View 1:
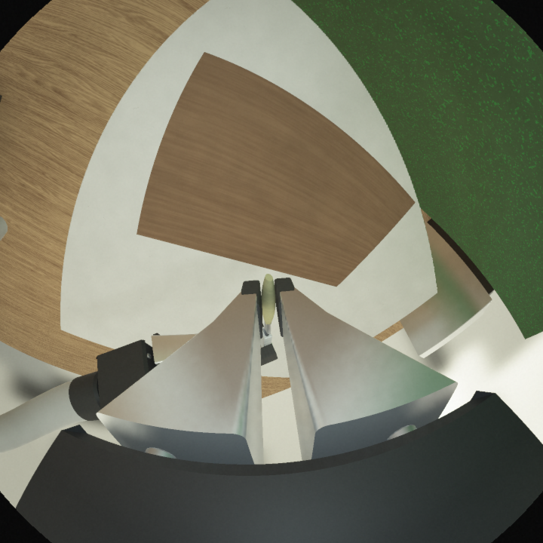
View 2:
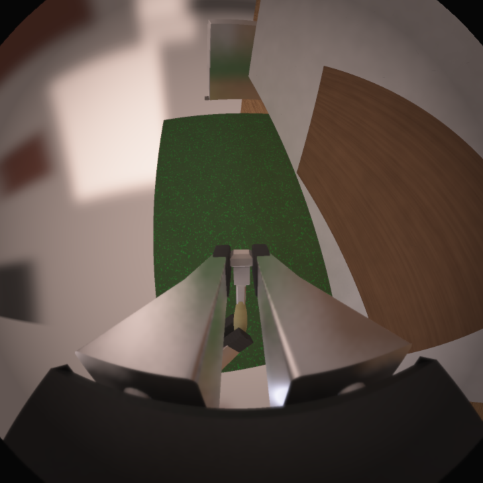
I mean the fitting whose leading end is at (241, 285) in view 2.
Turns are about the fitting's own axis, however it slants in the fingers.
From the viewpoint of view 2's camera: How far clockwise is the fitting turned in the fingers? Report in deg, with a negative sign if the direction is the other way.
23

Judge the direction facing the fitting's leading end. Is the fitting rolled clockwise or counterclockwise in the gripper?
Clockwise
